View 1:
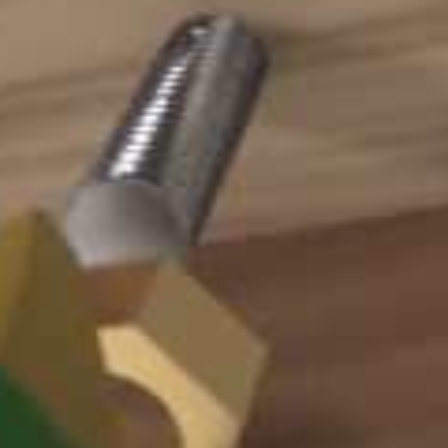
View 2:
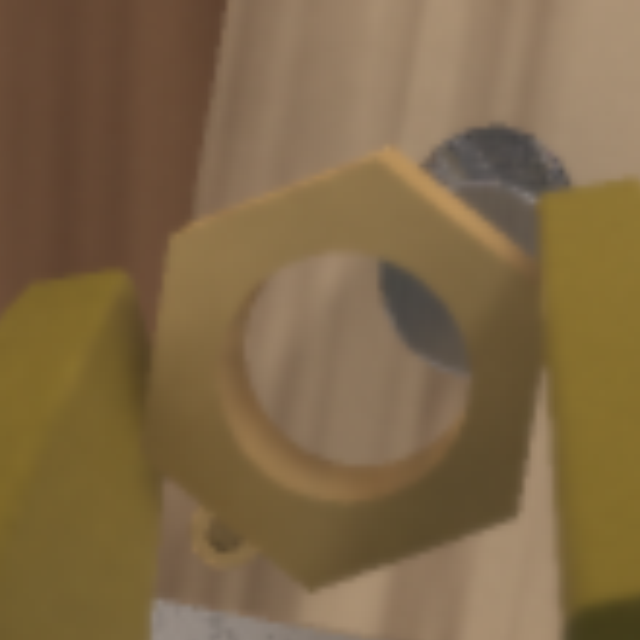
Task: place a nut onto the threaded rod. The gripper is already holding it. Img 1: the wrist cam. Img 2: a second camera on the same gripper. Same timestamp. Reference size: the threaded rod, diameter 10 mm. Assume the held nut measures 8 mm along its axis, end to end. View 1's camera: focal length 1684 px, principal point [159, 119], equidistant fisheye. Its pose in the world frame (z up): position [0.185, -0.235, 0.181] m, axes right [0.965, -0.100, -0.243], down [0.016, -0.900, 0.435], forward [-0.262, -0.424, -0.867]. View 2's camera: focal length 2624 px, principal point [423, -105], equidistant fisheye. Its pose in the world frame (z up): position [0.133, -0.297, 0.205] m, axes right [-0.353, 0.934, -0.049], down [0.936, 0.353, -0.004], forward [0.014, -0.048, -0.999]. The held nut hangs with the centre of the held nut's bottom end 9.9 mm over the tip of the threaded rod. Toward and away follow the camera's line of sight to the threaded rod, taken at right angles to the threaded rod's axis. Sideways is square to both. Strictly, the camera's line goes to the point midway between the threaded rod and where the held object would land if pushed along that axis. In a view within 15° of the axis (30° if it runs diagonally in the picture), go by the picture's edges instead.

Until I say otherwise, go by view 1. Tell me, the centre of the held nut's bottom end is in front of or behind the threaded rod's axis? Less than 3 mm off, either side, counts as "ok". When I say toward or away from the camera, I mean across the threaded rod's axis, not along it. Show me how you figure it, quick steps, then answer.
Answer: Leading end at [141, 360], threaded rod at [125, 237]
Gap along the axis ≈ 9.9 mm
Pushed straight on, it lands at [175, 285]
Its miss has a component of 21.1 px away from the viewer
Scale that way ≈ 11.34 px/mm
Offset = 21.1 / 11.34 = 1.9 mm
Answer: ok
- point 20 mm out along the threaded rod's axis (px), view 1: [42, 394]
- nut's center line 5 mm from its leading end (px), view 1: [121, 403]
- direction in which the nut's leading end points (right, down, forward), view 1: [0.26, -0.46, 0.85]
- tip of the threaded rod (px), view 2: [478, 279]
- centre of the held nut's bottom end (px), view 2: [361, 350]
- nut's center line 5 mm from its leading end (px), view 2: [351, 366]
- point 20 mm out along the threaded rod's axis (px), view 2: [463, 349]
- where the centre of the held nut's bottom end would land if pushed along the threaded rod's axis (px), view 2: [376, 316]

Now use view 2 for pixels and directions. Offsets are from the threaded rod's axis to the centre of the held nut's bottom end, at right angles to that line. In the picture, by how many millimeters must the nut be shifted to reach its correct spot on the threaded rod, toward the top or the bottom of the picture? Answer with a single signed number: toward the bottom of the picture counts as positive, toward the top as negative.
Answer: -1.8 mm

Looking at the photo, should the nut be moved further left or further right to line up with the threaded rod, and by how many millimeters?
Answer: Further right, 4.9 mm
